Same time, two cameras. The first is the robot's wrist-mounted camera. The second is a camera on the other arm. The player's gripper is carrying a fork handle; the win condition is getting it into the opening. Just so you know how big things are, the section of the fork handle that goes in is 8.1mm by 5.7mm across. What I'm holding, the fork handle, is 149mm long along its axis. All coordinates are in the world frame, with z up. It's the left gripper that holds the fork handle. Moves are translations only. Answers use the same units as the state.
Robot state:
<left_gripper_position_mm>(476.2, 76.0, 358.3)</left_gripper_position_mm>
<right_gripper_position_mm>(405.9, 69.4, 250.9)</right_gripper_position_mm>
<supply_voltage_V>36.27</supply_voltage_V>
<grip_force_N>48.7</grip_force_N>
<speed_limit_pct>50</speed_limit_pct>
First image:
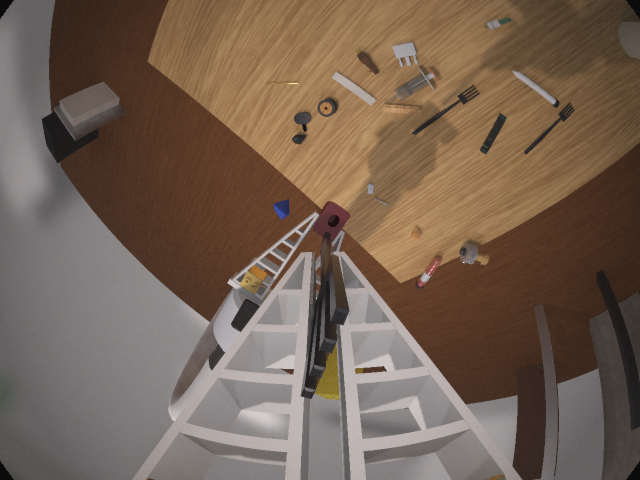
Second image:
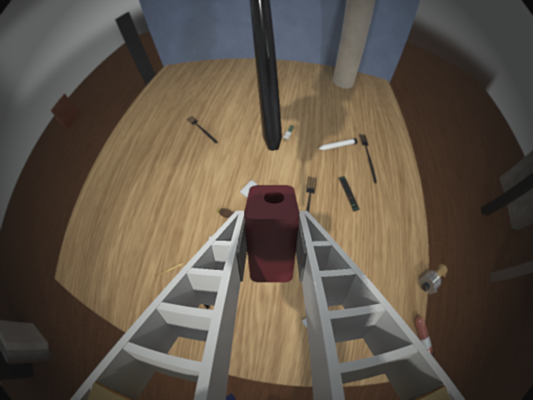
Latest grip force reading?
48.7 N
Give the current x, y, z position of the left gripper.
(476.2, 76.0, 358.3)
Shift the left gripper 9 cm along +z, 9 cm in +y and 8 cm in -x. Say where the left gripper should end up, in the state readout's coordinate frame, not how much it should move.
(396.2, 166.0, 448.3)
